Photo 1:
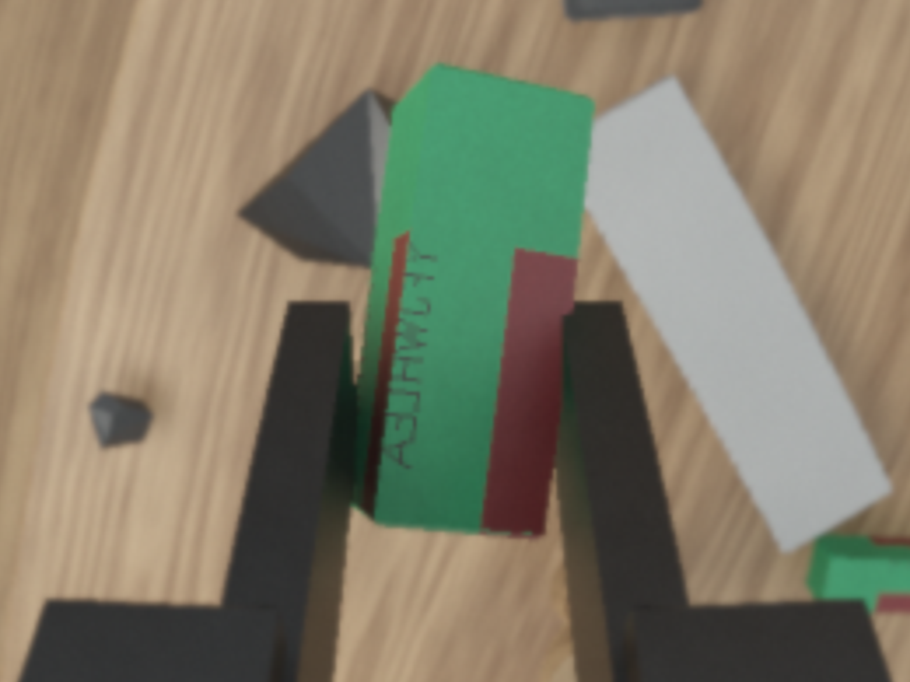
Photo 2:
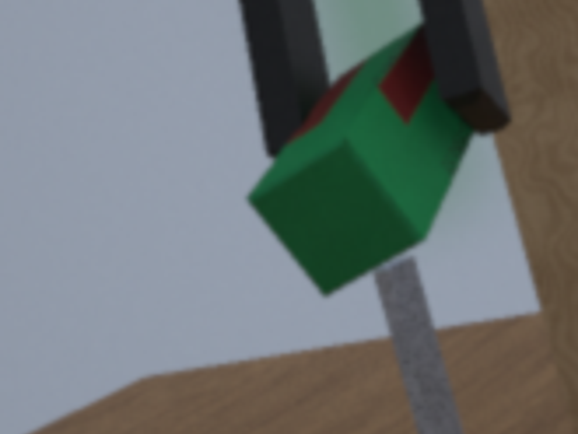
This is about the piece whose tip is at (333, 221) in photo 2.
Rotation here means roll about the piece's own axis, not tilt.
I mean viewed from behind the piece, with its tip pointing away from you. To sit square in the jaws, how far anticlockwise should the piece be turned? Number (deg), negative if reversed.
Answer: 16
